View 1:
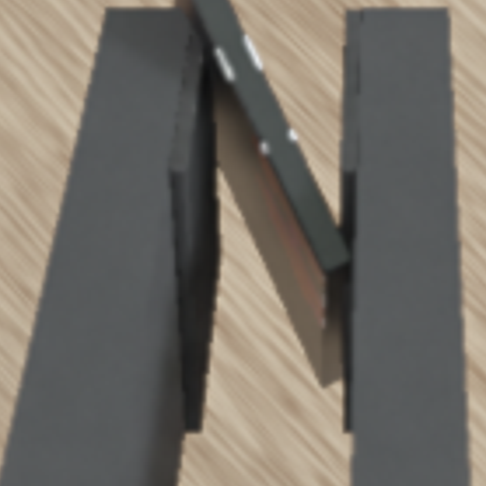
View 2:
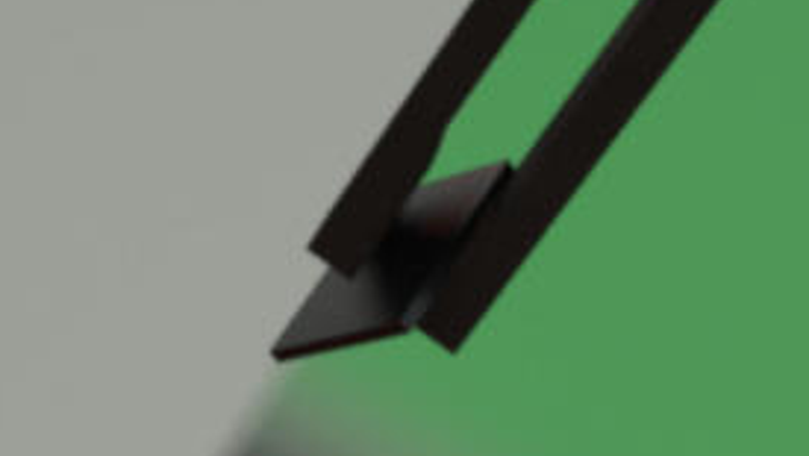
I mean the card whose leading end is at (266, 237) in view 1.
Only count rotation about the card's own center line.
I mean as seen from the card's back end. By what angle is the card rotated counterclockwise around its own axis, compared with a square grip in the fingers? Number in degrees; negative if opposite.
+25.9

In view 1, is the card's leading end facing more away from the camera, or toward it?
Away

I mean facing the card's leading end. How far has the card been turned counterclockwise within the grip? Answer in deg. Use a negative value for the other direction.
-25.9

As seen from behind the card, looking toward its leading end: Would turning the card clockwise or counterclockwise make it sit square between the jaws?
Clockwise

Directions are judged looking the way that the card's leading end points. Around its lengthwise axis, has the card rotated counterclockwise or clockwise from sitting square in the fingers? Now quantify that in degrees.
25.9 degrees counterclockwise
